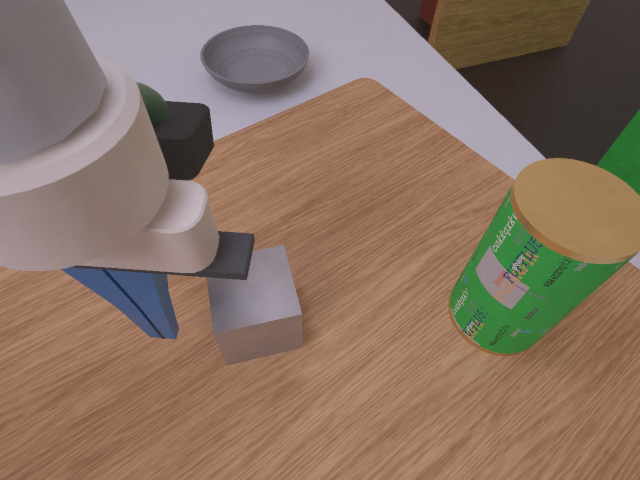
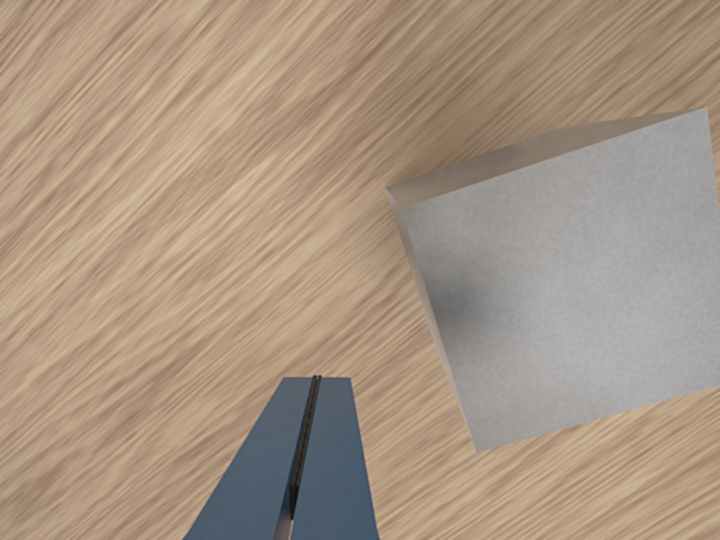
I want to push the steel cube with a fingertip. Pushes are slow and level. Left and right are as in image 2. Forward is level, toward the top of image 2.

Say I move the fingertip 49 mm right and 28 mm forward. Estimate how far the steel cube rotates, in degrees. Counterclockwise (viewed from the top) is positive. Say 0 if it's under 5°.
0

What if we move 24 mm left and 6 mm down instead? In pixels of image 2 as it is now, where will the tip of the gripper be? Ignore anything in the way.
(226, 374)
